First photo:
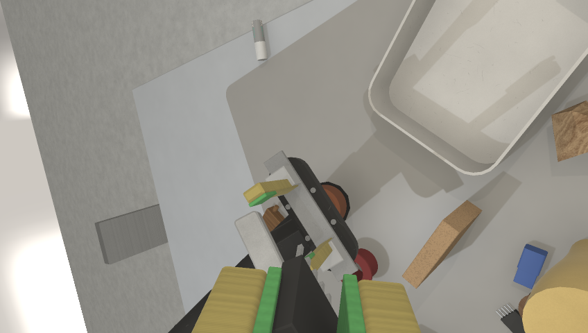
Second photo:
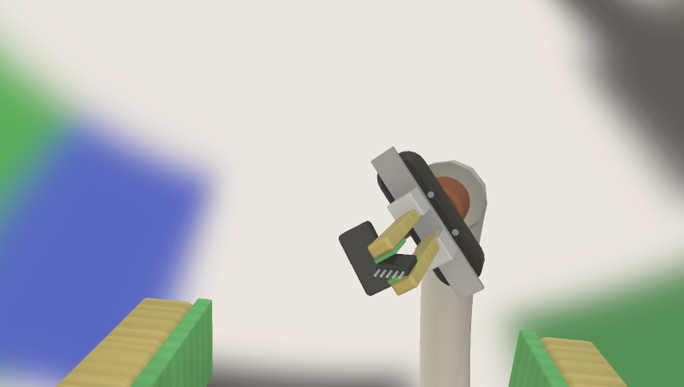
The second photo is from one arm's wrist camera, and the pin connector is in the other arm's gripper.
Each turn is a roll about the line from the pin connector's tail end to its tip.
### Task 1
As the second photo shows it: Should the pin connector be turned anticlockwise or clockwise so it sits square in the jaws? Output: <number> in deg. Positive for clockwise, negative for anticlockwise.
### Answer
-31
